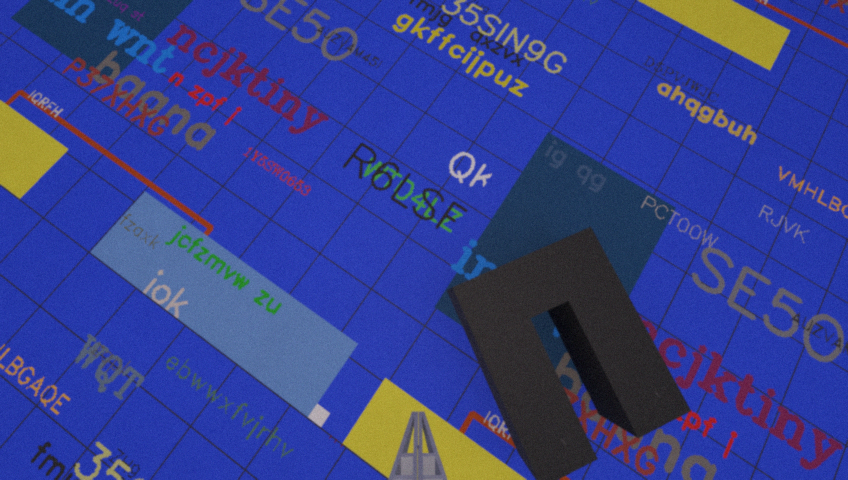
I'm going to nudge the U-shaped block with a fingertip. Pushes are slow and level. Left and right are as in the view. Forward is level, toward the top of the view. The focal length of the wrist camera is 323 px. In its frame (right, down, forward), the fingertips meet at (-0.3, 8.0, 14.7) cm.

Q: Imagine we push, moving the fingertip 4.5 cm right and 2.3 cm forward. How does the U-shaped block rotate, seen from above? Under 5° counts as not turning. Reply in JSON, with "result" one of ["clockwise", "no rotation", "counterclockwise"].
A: {"result": "no rotation"}

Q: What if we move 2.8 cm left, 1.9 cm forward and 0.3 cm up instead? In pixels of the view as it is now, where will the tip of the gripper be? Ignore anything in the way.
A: (355, 373)
